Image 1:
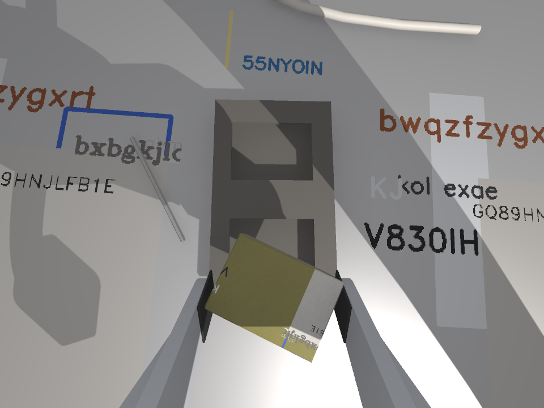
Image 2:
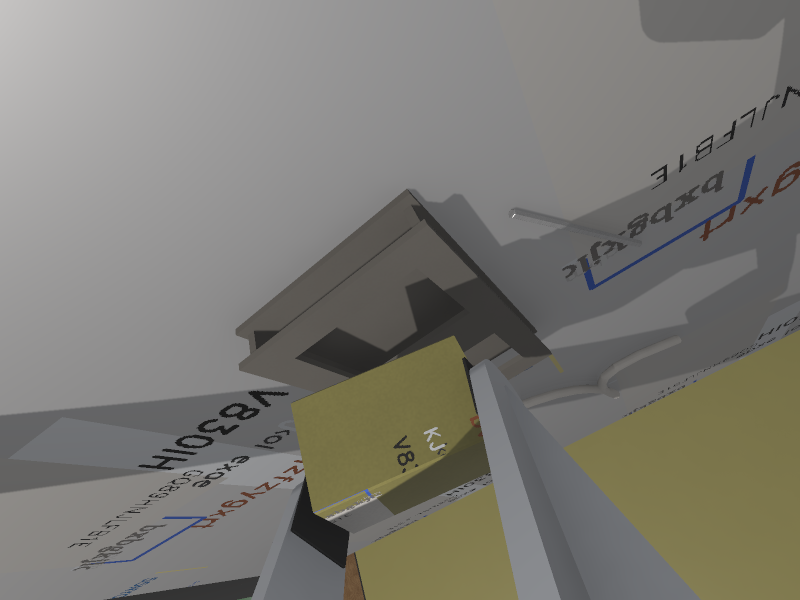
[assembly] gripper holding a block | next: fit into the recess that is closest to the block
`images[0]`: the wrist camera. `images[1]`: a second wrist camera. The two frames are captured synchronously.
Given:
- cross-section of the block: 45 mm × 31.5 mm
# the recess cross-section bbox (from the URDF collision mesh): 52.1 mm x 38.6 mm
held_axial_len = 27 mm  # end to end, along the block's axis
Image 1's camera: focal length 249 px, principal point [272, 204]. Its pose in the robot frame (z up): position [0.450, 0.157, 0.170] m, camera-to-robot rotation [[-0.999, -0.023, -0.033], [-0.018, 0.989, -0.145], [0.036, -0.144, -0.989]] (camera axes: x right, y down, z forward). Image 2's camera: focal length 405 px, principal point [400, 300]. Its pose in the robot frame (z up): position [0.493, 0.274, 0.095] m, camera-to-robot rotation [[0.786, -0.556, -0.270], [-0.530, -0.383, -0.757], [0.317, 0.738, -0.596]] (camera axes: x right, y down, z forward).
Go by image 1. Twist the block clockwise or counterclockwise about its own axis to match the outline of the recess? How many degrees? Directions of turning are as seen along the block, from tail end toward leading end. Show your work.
Across its leading end, its midline runs from [233, 263] to [315, 303]
Matched to the recess, that would run from [229, 283] to [318, 283]
So it's rolled about 25° clockwise
So: Counterclockwise, 25°
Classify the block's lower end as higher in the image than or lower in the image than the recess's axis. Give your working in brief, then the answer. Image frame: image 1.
Leading end at [274, 283], recess at [272, 250]
Gap along the axis ≈ 26.9 mm
Pushed straight in, it lands at [272, 275]
Its miss has a component of 25.2 px down in the image
Scale that way ≈ 1.7 px/mm
Offset = 25.2 / 1.7 = 14.8 mm
So: Lower
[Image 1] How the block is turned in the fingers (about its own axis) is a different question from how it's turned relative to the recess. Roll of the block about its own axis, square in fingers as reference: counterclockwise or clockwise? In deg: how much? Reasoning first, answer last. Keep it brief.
Across its leading end, its midline runs from [233, 263] to [315, 303]
Square in the fingers, that would run from [229, 283] to [318, 283]
So it's rolled about 25° clockwise
So: Clockwise, 25°
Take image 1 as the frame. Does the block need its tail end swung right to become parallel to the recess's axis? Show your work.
Leading end at [274, 283]
20 mm back along its center line: [274, 291]
If it were straight, that would be at [276, 291]
The difference has a component of 1.7 px left
At about 2.43 px/mm, that's 1.7 / 2.43 = 0.7 mm
Its tail end leans asin(0.7 / 20) = 2° that way, so its leading end points right
So: Yes
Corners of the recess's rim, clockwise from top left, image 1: [229, 218], [313, 218], [315, 283], [228, 283]
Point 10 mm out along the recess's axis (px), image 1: [272, 251]
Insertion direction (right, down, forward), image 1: [-0.04, 0.14, 0.99]
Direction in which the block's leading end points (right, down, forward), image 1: [0.00, 0.14, 0.99]
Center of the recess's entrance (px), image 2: [386, 334]
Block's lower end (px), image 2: [385, 392]
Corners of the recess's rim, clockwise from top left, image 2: [294, 358], [416, 267], [470, 312], [364, 383]
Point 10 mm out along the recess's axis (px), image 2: [395, 357]
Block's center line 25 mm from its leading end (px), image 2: [417, 478]
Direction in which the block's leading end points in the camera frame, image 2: [-0.34, -0.72, 0.61]
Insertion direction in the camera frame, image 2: [-0.32, -0.74, 0.60]
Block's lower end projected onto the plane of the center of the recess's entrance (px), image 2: [360, 320]
